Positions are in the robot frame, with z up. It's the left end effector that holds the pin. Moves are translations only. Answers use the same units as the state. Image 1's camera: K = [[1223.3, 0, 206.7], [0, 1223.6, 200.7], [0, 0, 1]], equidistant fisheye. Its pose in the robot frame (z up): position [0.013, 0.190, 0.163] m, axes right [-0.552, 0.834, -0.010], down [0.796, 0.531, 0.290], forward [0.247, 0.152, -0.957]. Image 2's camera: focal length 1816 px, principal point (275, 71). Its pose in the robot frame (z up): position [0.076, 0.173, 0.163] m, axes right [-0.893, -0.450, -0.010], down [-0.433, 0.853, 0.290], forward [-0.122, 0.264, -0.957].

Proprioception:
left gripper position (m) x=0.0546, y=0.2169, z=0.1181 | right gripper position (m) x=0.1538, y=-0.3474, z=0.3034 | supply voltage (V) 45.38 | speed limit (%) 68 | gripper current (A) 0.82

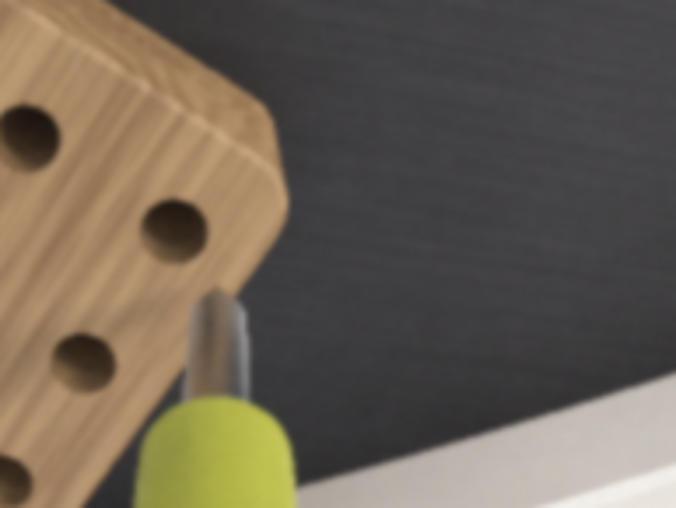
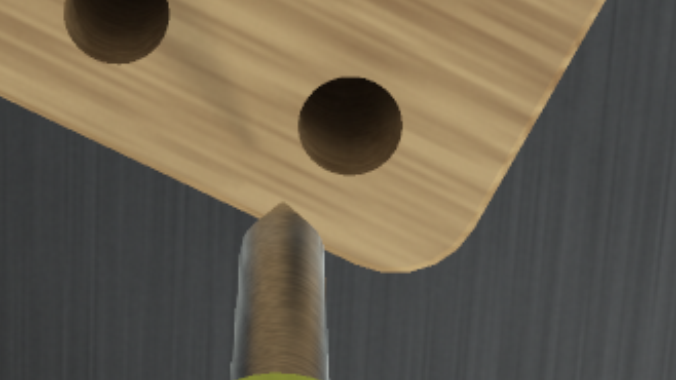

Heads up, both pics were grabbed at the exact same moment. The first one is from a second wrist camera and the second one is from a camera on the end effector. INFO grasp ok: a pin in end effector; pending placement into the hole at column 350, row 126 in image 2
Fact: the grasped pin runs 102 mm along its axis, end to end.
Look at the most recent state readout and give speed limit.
68%
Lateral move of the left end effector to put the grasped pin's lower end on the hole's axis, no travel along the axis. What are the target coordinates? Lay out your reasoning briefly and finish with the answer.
Now at x=0.0546, y=0.2169, z=0.1181
Move by x=-0.0021, y=-0.0072, z=0.0000
x: 0.0546 - 0.0021 = 0.0525
y: 0.2169 - 0.0072 = 0.2097
z: 0.1181 + 0.0000 = 0.1181
Final answer: x=0.0525, y=0.2097, z=0.1181
